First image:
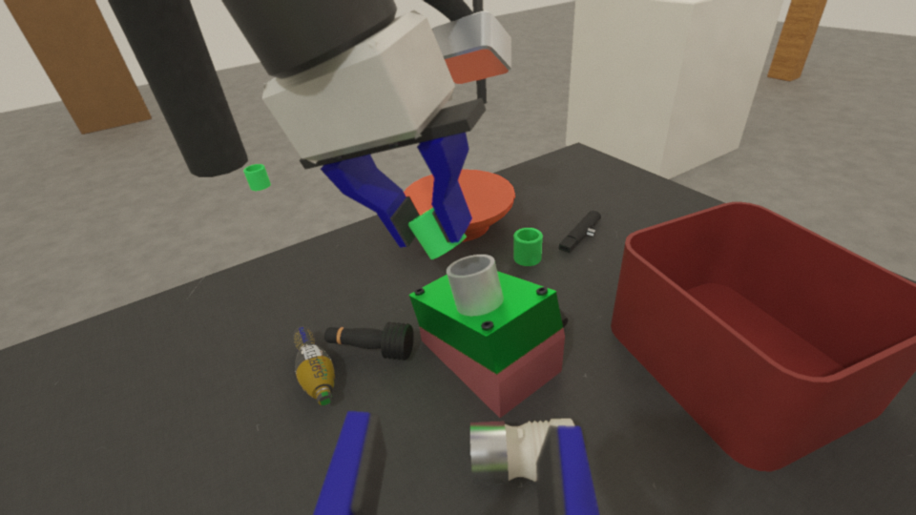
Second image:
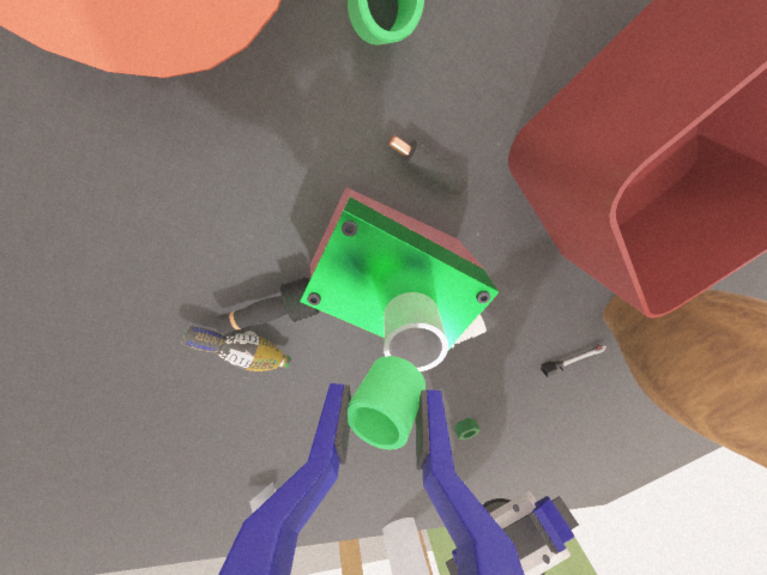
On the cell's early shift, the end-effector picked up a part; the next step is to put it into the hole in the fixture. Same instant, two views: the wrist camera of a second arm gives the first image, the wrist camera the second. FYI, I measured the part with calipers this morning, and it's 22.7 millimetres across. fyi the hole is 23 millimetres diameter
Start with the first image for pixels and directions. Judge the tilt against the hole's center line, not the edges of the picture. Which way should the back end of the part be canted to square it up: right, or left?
It should be canted right.
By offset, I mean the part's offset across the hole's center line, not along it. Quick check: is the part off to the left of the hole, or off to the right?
It's off to the left.
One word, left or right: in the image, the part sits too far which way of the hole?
left
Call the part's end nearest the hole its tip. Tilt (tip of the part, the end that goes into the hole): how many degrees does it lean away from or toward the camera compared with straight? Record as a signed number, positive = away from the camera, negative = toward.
-13°
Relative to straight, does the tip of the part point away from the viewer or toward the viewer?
toward
